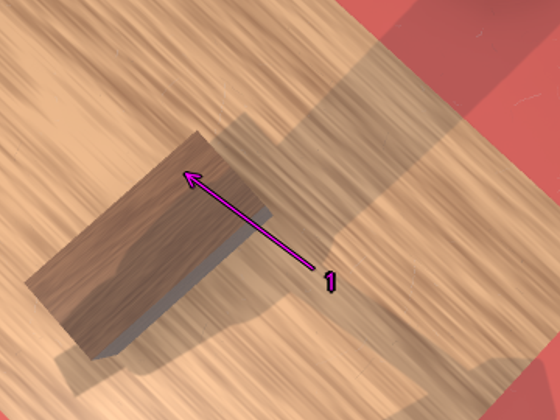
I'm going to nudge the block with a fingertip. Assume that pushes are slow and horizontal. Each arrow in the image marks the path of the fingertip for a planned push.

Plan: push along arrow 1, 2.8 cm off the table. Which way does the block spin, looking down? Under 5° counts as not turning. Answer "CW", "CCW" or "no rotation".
CCW
